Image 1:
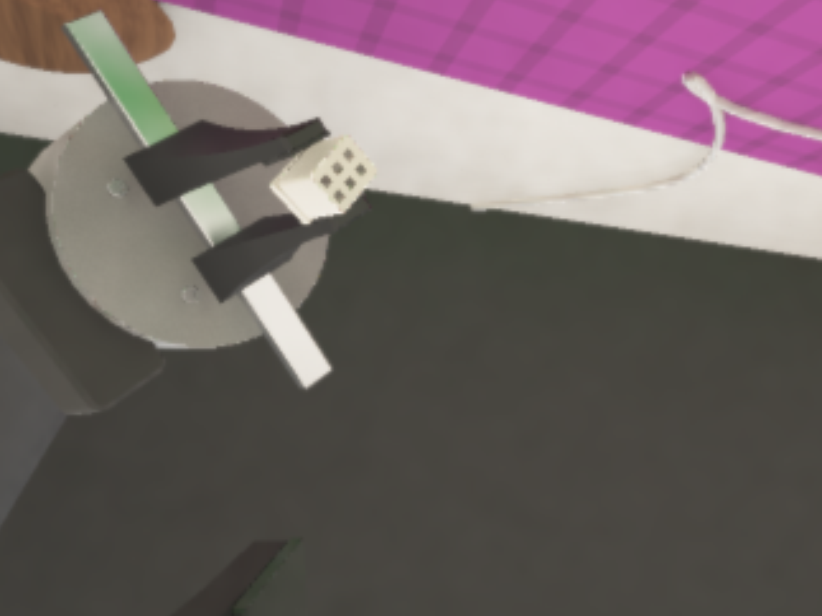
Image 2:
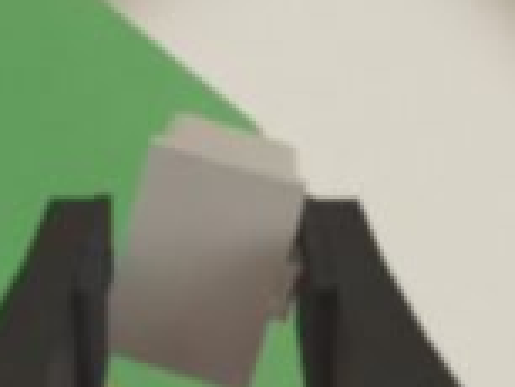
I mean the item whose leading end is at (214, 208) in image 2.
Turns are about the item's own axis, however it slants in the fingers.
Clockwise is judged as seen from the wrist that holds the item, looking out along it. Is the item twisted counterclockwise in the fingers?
no
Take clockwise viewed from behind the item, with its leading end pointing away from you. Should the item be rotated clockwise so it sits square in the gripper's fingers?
no
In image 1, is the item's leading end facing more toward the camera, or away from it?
toward
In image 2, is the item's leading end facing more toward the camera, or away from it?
away
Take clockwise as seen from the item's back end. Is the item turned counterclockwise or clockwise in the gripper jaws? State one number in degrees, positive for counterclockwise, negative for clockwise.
-15
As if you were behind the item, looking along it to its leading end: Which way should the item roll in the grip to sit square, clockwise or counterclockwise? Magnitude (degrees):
15° counterclockwise
